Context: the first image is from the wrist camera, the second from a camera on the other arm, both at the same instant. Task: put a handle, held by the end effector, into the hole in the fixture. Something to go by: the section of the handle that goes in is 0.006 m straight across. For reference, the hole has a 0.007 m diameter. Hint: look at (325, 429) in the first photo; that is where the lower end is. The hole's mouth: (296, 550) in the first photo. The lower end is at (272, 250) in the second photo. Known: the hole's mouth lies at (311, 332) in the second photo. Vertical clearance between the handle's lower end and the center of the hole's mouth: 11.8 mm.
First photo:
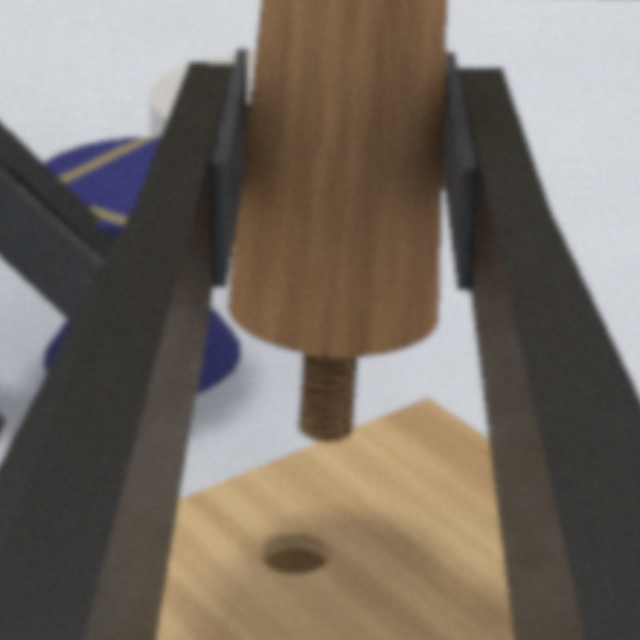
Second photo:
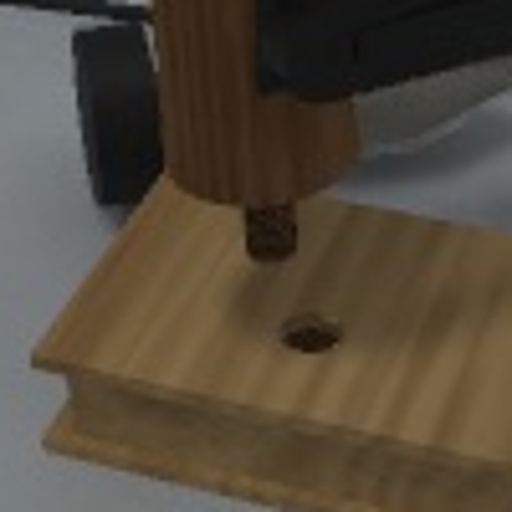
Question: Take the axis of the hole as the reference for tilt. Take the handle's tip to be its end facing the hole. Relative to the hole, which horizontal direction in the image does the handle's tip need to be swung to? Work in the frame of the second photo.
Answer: Left

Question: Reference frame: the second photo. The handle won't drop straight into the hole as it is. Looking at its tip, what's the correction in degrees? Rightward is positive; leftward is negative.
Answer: -4°

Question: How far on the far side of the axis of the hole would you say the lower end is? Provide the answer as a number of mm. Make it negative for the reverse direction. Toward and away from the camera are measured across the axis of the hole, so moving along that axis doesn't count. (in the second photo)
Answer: +0.4

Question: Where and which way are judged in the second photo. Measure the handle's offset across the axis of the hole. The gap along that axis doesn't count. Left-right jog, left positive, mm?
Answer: -4.5 mm

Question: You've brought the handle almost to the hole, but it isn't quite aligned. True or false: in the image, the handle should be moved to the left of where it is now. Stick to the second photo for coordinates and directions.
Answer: False
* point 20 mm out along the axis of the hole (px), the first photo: (298, 375)
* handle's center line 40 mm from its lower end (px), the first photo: (350, 57)
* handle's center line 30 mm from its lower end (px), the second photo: (247, 19)
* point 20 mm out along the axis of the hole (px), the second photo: (311, 192)
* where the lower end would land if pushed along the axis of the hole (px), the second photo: (273, 330)
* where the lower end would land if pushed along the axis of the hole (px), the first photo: (323, 529)
